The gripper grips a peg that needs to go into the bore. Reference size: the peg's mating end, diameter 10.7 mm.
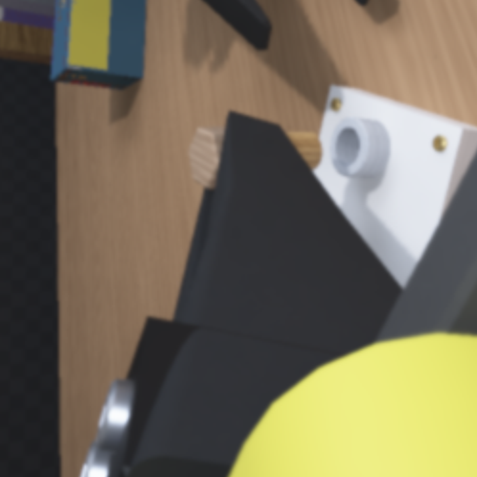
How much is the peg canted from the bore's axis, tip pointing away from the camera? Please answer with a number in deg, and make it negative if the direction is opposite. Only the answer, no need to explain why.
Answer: 3
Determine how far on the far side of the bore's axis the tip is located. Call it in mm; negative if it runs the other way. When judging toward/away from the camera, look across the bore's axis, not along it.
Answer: 1.7
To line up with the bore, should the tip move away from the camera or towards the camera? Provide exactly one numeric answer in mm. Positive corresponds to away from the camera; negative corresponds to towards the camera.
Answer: -1.7
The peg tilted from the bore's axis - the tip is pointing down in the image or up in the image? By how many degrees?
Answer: 7 degrees up
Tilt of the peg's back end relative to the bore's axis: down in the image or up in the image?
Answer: Down
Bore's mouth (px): (347,146)
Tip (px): (310,150)
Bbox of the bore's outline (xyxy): [335, 127, 360, 166]
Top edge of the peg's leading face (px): (310,131)
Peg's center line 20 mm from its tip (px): (249,154)
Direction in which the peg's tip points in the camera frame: [0.80, -0.01, 0.60]
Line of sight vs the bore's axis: 51 degrees
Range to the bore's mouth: 17.6 cm
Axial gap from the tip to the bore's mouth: 11.6 mm
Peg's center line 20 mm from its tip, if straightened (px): (248,145)
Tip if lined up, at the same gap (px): (314,143)
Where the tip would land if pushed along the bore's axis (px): (343,153)
